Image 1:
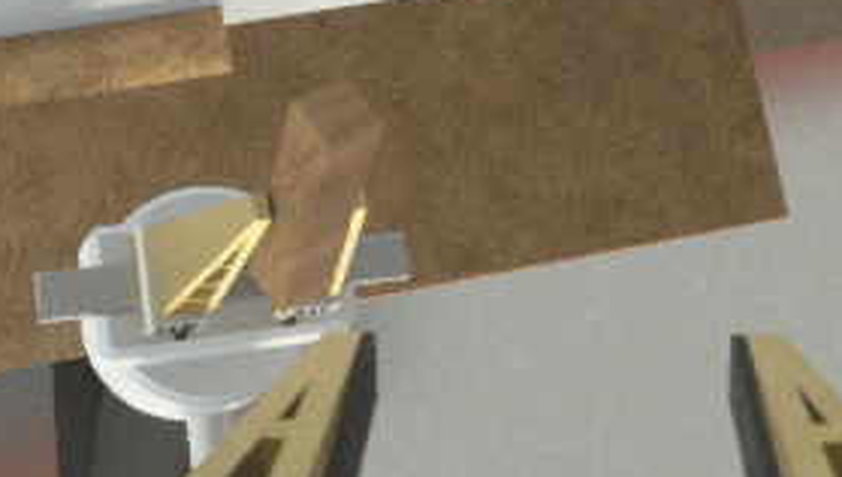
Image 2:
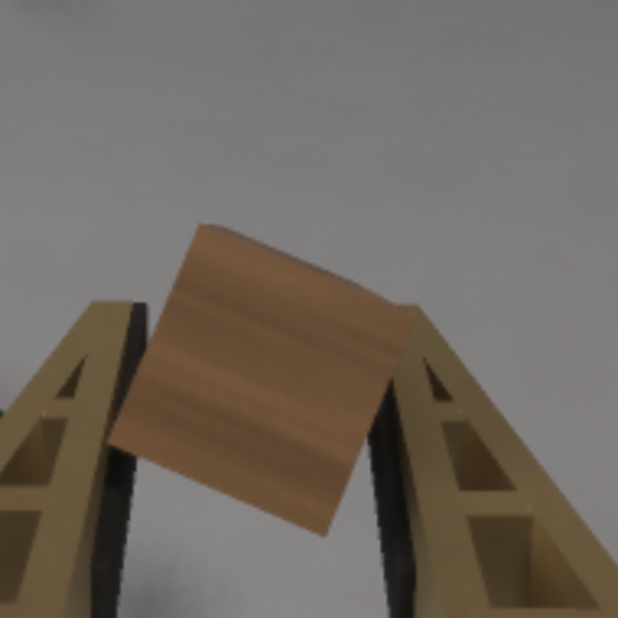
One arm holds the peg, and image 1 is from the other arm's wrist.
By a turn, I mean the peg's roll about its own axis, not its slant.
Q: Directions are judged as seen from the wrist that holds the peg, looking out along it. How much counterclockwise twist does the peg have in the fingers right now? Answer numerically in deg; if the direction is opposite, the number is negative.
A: -23
